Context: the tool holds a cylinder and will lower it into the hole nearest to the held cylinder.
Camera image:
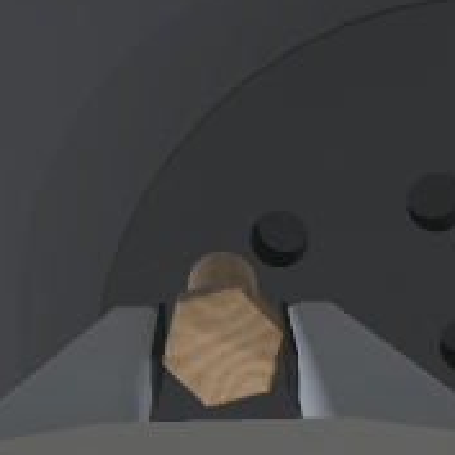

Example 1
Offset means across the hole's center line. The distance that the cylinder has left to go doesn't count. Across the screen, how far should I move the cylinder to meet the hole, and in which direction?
5 mm to the right
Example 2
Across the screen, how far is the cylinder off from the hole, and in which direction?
5 mm to the left
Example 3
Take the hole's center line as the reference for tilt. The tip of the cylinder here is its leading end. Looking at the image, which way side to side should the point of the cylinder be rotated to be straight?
Right
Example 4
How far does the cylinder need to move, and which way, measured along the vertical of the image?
4 mm toward the bottom
